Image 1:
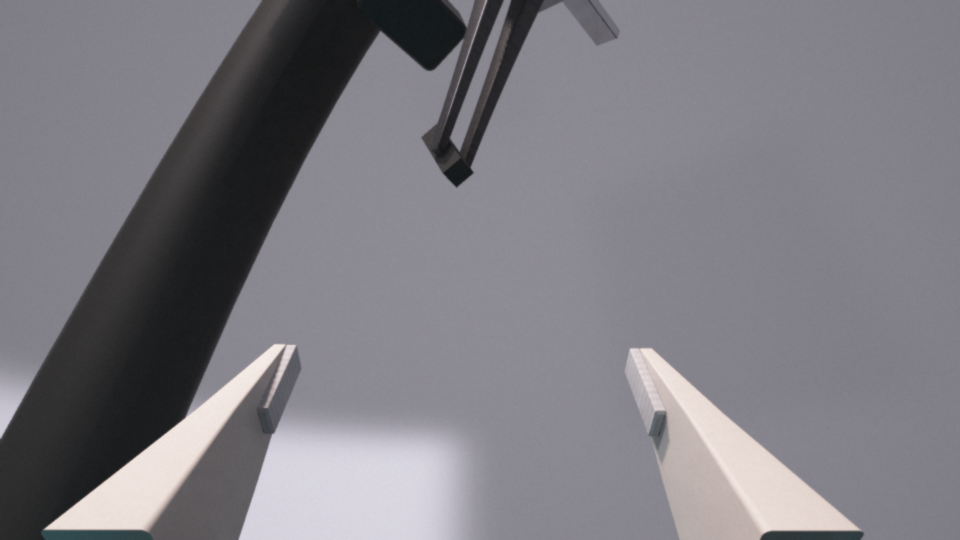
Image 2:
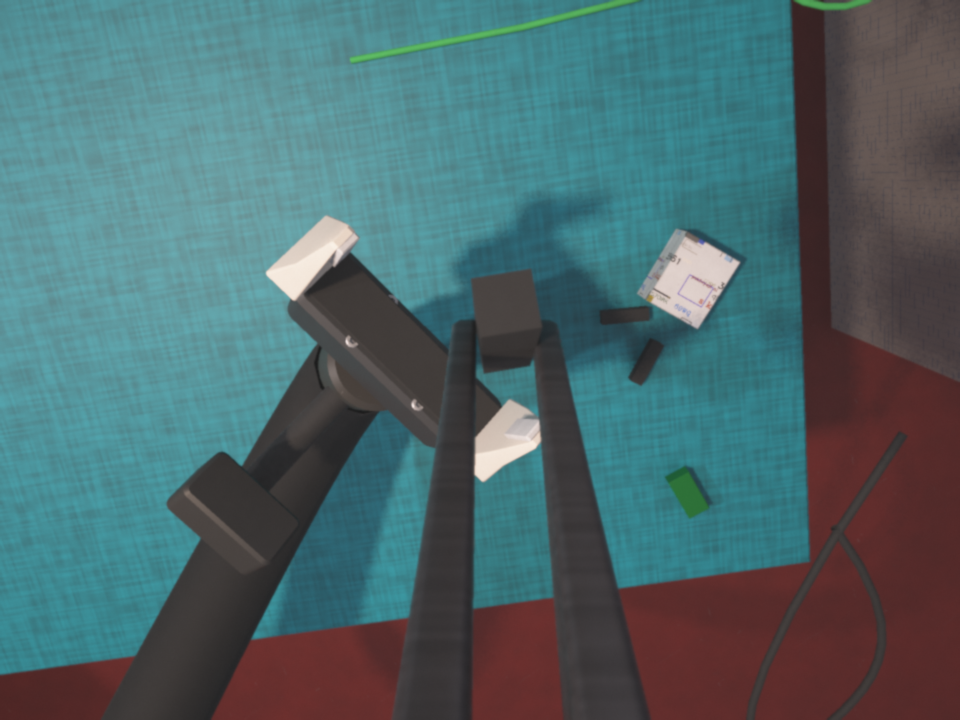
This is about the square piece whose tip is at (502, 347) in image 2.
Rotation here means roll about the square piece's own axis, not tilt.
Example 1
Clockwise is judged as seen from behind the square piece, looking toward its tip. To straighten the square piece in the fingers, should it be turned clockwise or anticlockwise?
Clockwise
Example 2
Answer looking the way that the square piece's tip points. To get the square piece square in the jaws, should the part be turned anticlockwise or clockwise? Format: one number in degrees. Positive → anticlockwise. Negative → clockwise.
-9
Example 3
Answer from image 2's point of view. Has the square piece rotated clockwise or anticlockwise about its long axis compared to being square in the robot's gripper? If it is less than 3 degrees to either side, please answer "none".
Anticlockwise
